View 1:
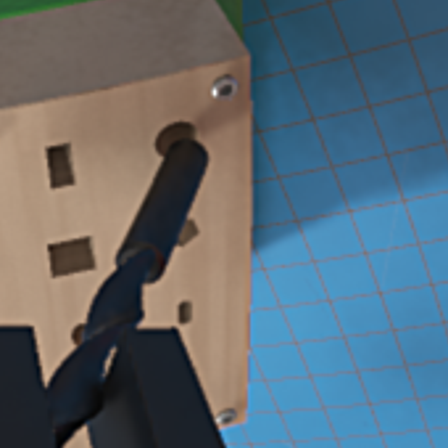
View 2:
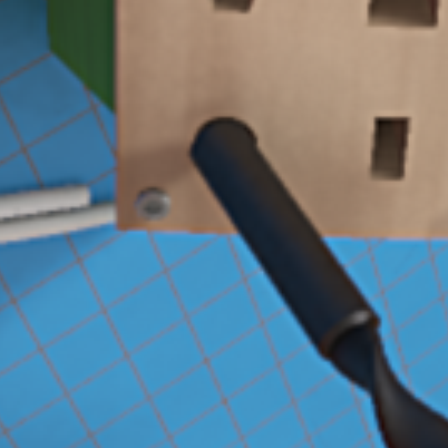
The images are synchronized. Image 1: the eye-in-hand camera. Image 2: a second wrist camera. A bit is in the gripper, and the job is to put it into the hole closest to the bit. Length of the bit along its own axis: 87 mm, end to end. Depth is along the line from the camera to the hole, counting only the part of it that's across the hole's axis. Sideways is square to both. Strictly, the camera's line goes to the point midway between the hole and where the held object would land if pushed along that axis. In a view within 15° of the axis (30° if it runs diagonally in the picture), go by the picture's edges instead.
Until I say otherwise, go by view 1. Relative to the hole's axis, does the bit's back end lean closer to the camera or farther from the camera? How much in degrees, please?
19° closer

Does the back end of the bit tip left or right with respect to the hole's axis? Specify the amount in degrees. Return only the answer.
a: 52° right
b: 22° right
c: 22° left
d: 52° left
c

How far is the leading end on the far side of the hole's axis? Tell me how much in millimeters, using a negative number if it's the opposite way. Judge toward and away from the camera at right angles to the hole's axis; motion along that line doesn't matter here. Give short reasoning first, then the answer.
View 1: leading end at (188, 156), hole at (177, 140)
View 2: leading end at (215, 140), hole at (225, 144)
Let g be the gap along the axis, d the offset away from view 1's camera, and s the offset to the right in view 1
s ≈ 0.7 mm
In view 1 it looks 3.7 mm out along the axis: 0.63 g + 0.78 d = 3.7
In view 2 it looks -0.5 mm out along the axis: 0.51 g - 0.83 d + 0.24 s = -0.5
Solving: g = 2.8 mm, d = 2.5 mm
So: 2.5

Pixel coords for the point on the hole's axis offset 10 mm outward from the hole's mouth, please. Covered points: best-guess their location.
(190, 171)

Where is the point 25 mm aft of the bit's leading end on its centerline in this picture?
(159, 222)

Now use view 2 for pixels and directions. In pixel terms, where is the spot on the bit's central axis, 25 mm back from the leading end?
(298, 263)

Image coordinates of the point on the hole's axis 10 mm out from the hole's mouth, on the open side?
(224, 182)

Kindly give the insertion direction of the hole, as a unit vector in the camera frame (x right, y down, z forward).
[0.02, -0.35, 0.94]

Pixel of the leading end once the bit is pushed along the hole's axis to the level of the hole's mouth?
(215, 130)

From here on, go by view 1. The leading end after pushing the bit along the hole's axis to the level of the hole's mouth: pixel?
(184, 148)
